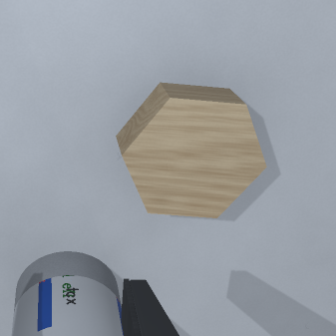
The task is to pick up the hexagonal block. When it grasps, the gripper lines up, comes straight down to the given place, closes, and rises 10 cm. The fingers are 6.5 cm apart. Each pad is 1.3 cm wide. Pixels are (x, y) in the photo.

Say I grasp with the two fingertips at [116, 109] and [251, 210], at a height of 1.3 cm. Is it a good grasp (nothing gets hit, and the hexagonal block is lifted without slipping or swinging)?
Yes.
